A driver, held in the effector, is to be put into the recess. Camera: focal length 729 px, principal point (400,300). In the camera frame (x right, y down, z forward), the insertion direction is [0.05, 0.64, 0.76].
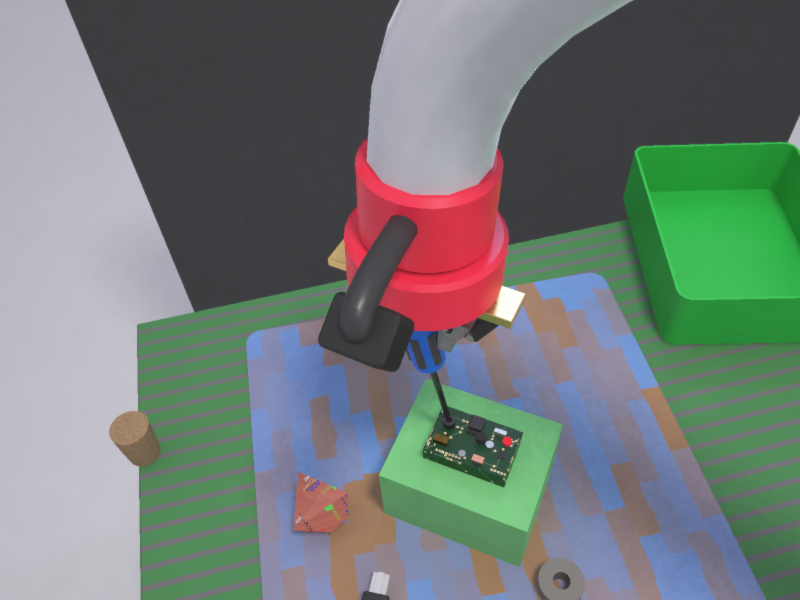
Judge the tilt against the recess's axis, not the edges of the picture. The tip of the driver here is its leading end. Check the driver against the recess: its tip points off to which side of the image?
Right

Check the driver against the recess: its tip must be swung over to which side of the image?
Left

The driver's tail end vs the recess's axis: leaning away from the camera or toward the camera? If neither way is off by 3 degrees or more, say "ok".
toward

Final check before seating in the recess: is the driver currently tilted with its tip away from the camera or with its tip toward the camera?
It is tilted with its tip 8° away from the camera.

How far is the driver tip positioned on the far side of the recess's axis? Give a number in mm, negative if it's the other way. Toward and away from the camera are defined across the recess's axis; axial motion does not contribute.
1

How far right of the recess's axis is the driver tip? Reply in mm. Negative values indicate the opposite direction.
-1

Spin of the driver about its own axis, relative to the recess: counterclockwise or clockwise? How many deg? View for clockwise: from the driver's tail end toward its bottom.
Unclear from this view: probably between 40 degrees clockwise and 3 degrees counterclockwise. I'd look again from closer, or from another side.
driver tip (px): (447,415)
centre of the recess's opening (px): (449,419)
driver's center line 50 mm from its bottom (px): (437,384)
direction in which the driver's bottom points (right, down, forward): [0.18, 0.53, 0.83]
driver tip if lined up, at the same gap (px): (449,416)
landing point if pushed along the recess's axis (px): (447,418)
